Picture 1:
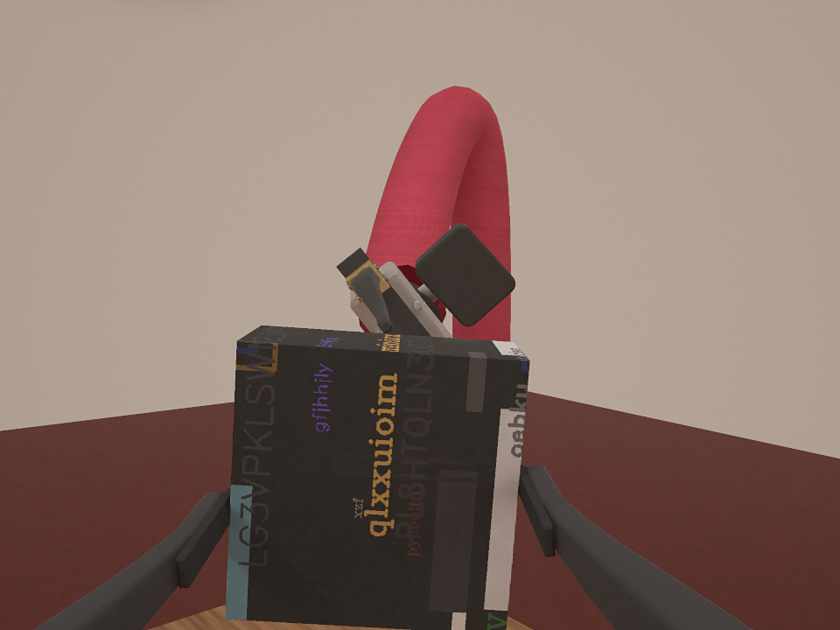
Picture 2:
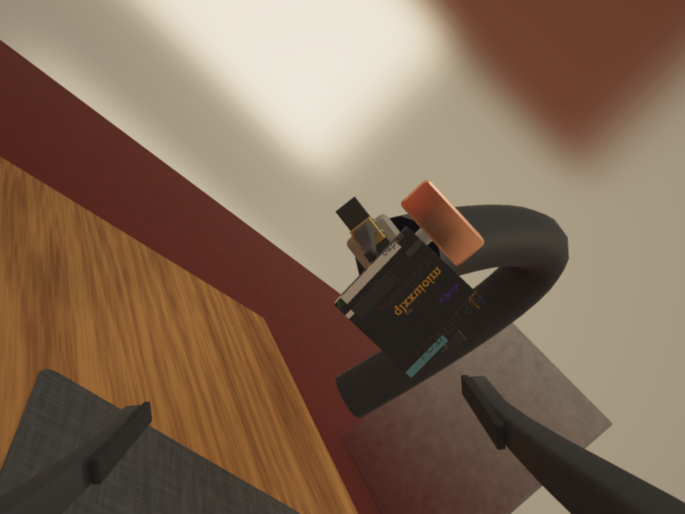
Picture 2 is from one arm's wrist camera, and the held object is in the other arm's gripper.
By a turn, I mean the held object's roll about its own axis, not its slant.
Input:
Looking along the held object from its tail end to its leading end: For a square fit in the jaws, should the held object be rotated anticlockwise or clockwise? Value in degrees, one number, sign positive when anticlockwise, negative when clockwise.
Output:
9
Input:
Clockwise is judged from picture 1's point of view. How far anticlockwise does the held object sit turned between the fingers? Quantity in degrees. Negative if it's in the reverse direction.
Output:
-9
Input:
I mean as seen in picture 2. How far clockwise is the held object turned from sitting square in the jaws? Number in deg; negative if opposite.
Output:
-9
